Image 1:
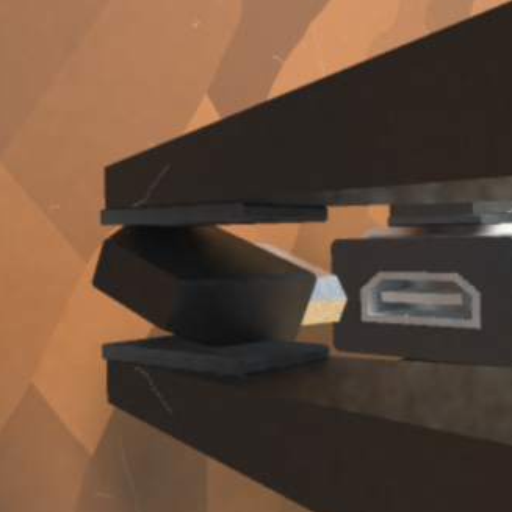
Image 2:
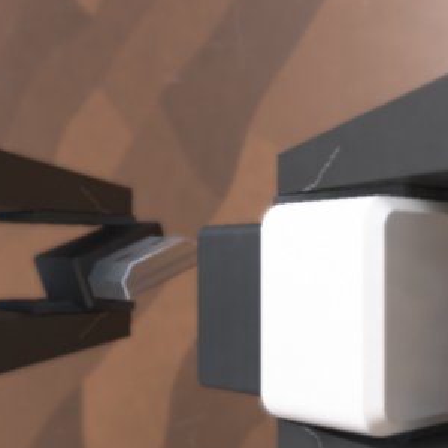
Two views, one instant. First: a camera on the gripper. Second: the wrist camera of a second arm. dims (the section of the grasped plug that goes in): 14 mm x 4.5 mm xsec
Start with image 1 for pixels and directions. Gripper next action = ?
Swing the grasped plug's tail end 2° down in the image, pivoting on its tip. Roll it 22° counterclockwise, as seen from its tail end. Shift the grasped plug 5 mm down in the image and 1 mm towards the camera. Then slide it straight in.
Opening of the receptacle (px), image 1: x=417, y=298
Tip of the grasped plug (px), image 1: x=295, y=277
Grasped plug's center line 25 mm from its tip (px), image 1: x=148, y=282
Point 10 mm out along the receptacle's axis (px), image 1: x=381, y=304
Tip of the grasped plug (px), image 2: x=164, y=265
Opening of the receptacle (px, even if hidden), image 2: x=288, y=303
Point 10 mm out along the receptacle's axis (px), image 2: x=230, y=300
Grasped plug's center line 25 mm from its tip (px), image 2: x=71, y=260
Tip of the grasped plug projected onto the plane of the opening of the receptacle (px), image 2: x=300, y=264
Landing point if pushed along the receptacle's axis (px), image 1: x=402, y=266
